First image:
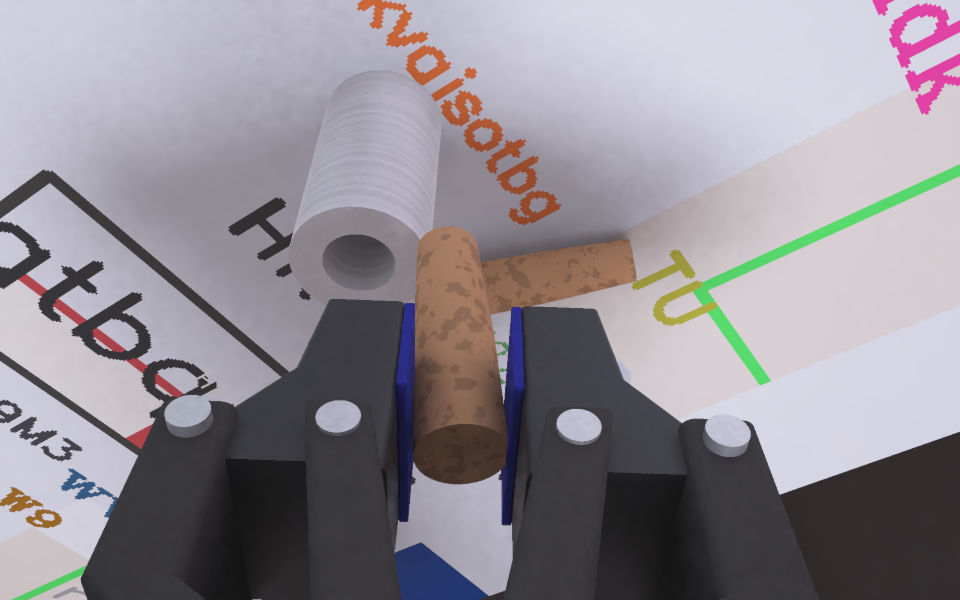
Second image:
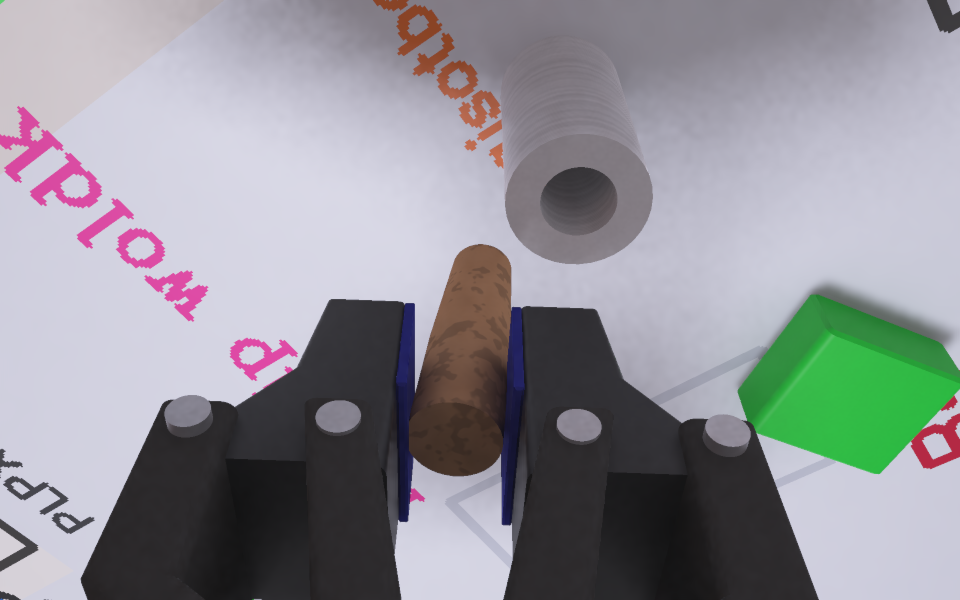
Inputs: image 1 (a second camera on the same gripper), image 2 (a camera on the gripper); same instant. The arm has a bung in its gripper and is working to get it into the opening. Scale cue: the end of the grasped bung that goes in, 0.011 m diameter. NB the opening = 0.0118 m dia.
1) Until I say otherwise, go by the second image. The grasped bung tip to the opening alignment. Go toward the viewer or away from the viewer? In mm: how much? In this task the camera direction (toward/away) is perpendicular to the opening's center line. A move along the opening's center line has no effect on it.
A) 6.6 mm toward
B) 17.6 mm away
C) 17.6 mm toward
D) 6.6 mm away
A

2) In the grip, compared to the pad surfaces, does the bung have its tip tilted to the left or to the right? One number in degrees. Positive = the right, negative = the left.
5

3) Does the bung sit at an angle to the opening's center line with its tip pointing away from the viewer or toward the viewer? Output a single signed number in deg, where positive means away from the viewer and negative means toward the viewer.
1

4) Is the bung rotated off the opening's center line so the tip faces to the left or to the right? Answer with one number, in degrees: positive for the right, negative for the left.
5

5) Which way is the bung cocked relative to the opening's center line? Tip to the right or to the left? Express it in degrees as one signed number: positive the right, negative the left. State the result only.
5

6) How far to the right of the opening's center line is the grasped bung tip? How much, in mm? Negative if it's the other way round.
-15.5
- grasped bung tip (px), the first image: (447, 249)
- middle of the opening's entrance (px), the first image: (359, 263)
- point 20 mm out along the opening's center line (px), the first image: (343, 351)
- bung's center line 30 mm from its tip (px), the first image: (458, 401)
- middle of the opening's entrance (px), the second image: (578, 202)
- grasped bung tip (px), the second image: (482, 269)
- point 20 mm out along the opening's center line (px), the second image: (591, 273)
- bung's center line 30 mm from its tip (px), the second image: (461, 395)
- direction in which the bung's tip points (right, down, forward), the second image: [0.09, -0.56, 0.83]
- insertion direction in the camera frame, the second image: [0.01, -0.57, 0.82]
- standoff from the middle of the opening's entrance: 6.4 mm
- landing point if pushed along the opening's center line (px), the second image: (482, 247)
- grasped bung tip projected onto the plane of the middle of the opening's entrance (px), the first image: (449, 223)

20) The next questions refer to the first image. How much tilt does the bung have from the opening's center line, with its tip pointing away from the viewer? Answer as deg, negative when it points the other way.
0
